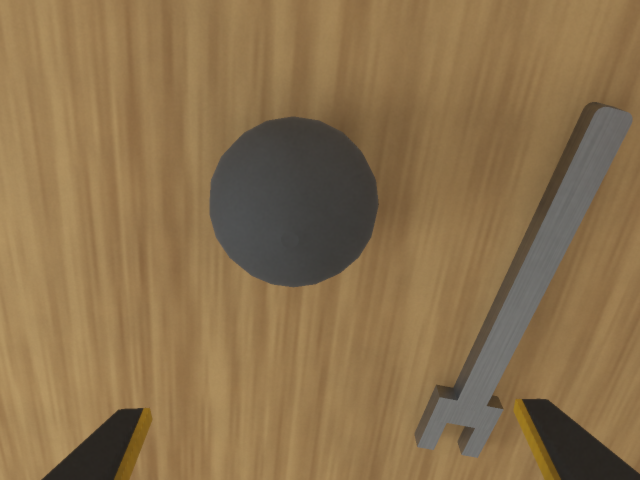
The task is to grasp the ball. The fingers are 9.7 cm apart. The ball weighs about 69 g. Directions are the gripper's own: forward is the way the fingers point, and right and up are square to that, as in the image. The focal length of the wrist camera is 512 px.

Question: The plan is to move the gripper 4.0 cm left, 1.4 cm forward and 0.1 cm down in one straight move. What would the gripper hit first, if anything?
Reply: Nothing
